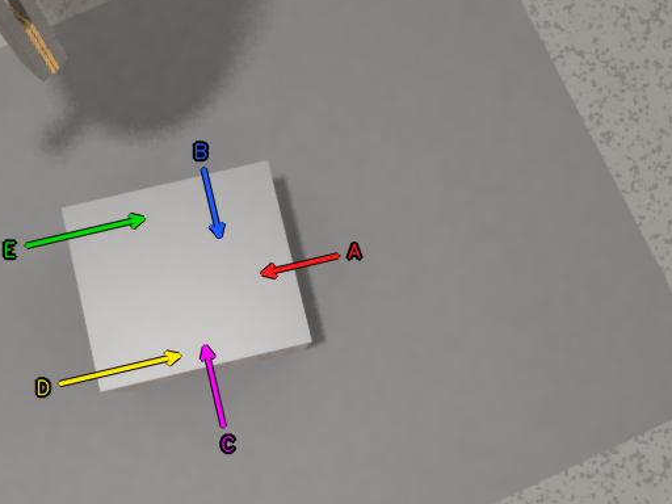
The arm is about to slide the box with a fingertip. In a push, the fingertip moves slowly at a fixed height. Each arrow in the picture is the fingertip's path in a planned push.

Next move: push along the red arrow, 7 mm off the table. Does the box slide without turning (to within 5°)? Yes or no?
Yes
